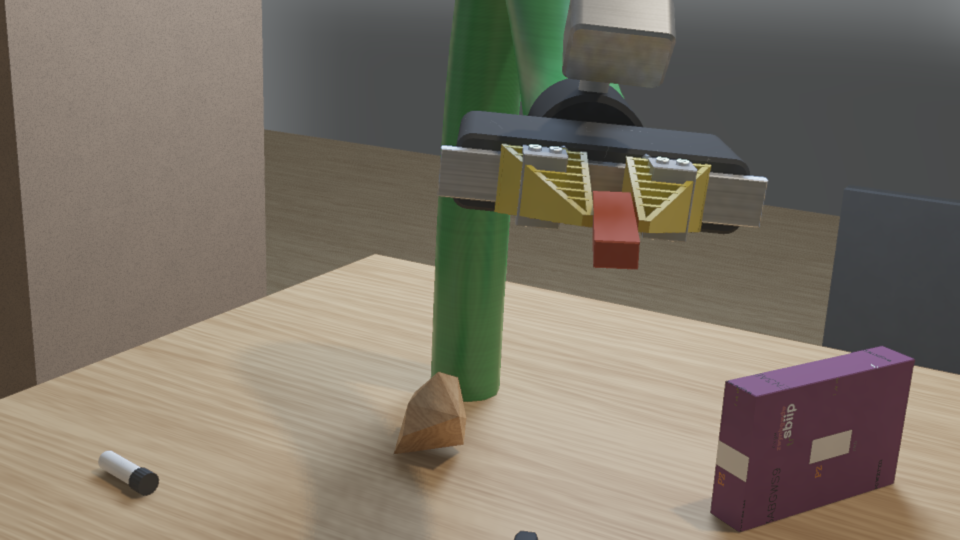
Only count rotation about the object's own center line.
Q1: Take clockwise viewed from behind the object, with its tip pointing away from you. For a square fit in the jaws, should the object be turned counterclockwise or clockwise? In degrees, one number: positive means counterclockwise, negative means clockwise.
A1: 4
